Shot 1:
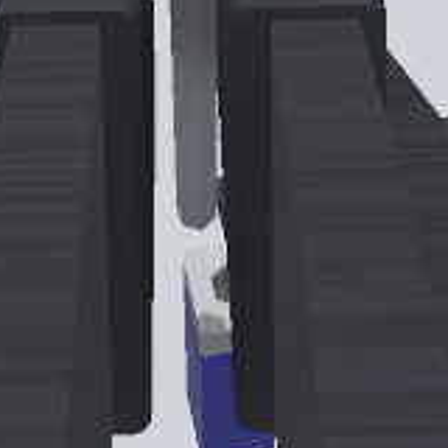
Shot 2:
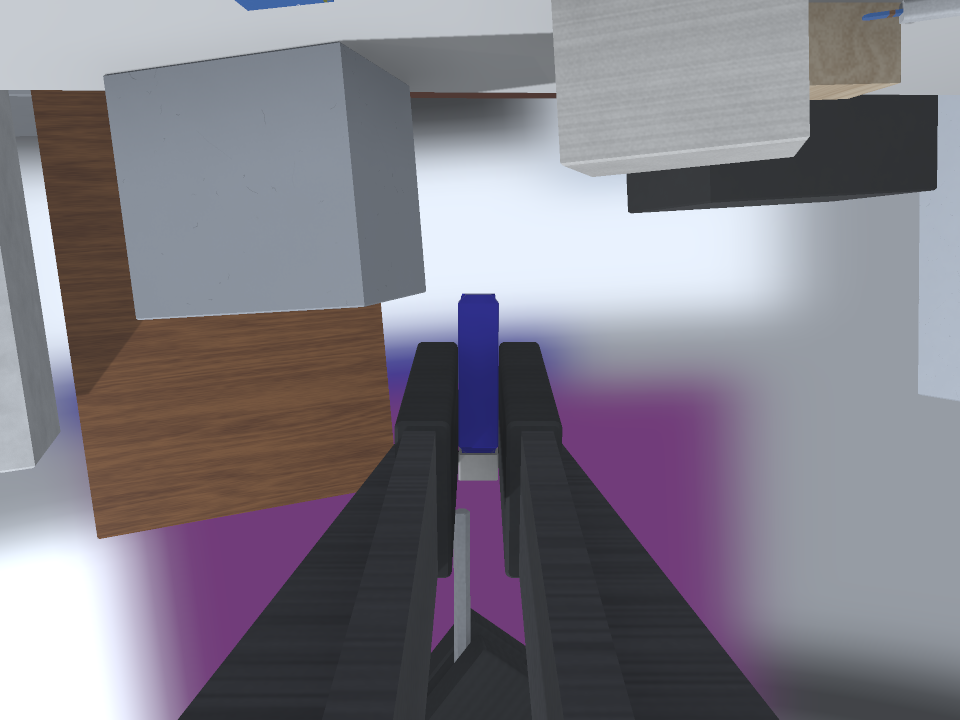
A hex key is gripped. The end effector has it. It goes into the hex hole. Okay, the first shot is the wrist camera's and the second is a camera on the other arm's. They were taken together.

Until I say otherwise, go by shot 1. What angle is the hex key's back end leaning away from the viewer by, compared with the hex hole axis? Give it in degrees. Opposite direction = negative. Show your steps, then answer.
If it were straight, the hex key would be seen about 24° from end-on
It's seen about 24° from end-on
Its back end leans 24 - 24 = 0°
Answer: 0

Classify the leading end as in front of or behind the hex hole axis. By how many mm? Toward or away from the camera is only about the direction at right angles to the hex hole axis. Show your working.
Shot 1: leading end at x=196, y=212, hex hole at x=233, y=284
Shot 2: leading end at x=461, y=510, hex hole at x=478, y=475
Let g be the gap along the axis, d the offset away from shot 1's camera, and s the offset to the right in shot 1
s ≈ -2.9 mm
In shot 1 it looks 5.4 mm out along the axis: 0.37 g + 0.93 d + 0.02 s = 5.4
In shot 2 it looks 6.9 mm out along the axis: 0.96 g + 0.06 d + 0.28 s = 6.9
Solving: g = 7.9 mm, d = 2.7 mm
Answer: behind, 2.7 mm
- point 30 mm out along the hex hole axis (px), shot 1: x=236, y=117
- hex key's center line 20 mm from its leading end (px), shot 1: x=194, y=95
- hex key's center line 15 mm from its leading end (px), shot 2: x=462, y=583
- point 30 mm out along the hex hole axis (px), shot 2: x=478, y=623
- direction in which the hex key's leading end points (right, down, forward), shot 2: [0.00, -0.99, -0.14]
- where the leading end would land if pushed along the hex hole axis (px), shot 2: x=461, y=471
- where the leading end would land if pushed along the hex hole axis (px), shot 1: x=197, y=252

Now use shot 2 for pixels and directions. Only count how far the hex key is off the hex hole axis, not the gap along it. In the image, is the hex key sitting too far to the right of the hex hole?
No
